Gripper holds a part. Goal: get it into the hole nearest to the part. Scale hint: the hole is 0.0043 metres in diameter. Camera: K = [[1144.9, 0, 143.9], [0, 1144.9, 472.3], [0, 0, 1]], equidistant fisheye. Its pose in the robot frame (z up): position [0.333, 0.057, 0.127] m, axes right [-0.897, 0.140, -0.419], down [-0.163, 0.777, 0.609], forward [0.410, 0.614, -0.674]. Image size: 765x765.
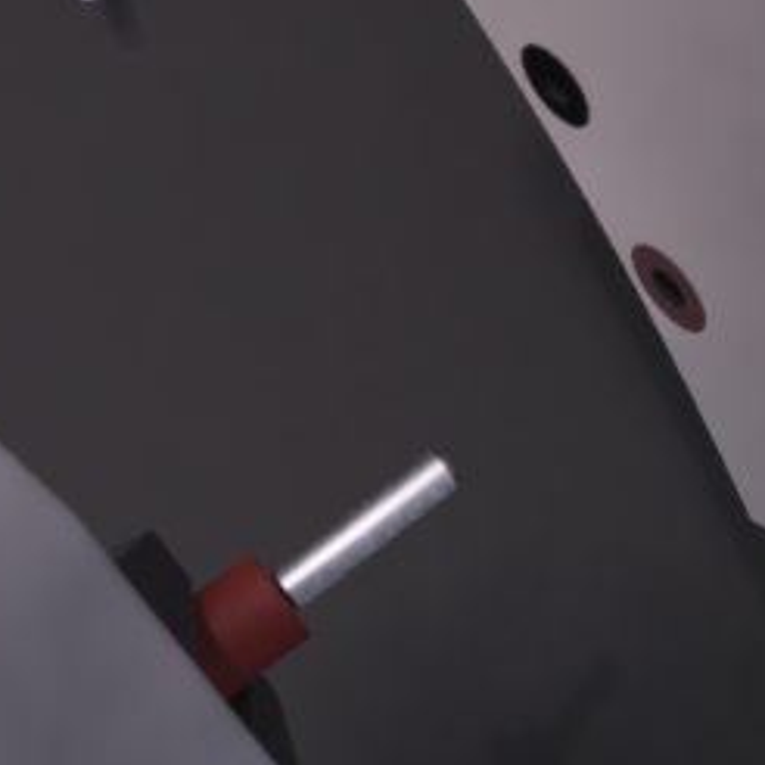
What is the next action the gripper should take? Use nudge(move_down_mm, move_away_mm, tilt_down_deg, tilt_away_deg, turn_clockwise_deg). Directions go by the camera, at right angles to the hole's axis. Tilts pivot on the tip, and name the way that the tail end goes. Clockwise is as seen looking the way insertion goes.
nudge(0.0, 0.0, 0, 0, 0)
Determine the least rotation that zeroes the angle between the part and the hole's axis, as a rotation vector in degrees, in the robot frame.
[0, 0, 0]
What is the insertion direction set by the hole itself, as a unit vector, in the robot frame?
[-0.64, -0.40, -0.66]
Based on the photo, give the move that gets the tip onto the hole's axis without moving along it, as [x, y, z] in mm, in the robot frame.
[0.0, 0.0, 0.0]
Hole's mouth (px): [668, 288]
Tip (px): [448, 465]
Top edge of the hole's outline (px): [653, 269]
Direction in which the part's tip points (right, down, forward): [0.79, -0.60, -0.06]
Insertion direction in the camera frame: [0.79, -0.61, -0.06]
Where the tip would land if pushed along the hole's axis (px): [668, 288]
